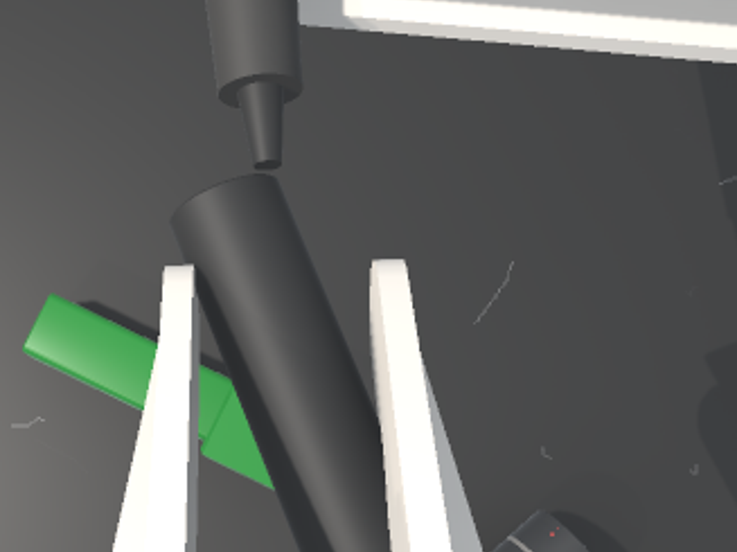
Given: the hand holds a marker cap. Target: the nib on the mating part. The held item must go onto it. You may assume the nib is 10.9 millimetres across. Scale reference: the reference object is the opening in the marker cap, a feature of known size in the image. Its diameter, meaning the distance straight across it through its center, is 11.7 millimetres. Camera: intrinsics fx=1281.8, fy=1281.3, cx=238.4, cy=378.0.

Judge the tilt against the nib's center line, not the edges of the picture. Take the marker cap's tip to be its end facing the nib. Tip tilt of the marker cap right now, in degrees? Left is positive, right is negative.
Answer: +16°
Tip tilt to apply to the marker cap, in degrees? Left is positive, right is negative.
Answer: -16°
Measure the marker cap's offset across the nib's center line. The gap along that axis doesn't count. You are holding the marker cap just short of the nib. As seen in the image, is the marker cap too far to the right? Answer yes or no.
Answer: No
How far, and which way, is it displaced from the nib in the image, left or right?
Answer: 5 mm left
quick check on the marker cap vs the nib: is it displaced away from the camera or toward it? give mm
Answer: away from the camera, 5 mm
